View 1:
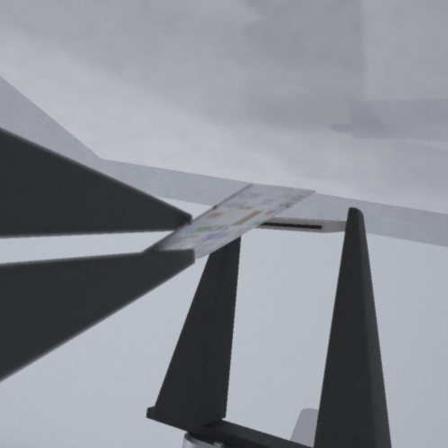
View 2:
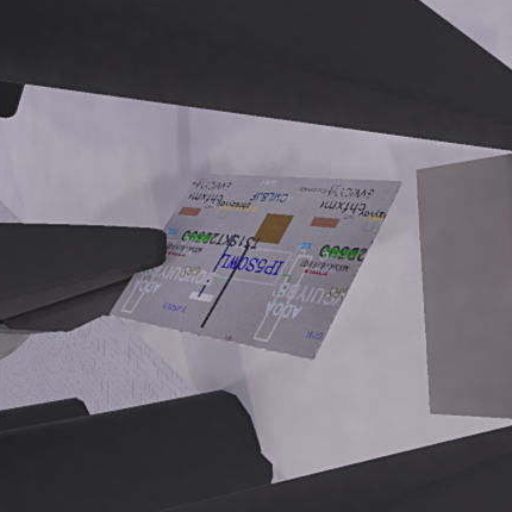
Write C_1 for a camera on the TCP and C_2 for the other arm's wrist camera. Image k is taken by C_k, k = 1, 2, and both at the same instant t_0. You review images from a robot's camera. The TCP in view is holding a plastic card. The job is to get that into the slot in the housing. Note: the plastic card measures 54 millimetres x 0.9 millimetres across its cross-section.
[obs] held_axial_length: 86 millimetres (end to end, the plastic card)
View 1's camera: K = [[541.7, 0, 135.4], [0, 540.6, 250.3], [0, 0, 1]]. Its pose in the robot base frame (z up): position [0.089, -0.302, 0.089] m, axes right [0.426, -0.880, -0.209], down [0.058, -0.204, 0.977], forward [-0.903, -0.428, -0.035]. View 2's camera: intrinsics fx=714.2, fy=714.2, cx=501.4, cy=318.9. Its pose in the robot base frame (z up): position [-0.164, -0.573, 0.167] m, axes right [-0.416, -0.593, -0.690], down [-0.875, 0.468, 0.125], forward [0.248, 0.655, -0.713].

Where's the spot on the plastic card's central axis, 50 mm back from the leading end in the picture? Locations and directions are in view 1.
x=213, y=230
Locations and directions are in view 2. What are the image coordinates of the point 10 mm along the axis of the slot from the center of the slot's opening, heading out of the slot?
x=395, y=294
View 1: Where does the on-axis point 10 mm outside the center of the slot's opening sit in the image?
x=251, y=223
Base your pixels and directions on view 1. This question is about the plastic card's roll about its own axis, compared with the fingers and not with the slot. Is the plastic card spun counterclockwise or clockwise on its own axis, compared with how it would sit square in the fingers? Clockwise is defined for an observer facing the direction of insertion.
counterclockwise
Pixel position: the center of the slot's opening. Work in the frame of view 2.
x=428, y=292
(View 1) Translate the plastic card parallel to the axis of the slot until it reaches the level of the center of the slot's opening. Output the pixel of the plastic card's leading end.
x=276, y=224
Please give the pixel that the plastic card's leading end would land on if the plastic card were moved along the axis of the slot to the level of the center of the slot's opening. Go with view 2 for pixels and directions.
x=426, y=260
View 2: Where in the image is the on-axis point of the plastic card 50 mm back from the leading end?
x=231, y=250
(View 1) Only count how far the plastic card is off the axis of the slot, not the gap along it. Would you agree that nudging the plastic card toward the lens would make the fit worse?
Yes
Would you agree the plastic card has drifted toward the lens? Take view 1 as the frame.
Yes
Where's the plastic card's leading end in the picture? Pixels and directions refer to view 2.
x=359, y=266
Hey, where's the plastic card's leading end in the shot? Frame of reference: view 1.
x=256, y=225
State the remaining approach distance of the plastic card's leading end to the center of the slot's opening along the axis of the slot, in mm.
21 mm
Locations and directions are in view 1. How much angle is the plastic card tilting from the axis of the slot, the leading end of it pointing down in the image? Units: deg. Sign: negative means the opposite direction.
-1
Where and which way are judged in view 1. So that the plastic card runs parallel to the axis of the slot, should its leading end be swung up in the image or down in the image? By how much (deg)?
down, 1°
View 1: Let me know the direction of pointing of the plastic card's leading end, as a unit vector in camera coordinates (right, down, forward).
[0.48, -0.08, 0.88]
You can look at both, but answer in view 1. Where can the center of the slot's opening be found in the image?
x=261, y=223
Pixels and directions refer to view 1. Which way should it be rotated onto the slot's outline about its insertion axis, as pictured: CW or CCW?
CW
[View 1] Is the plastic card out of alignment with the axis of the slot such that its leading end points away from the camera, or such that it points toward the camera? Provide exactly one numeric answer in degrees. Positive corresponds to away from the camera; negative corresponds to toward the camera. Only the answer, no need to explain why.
+9
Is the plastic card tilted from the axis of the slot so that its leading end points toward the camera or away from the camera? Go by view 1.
away
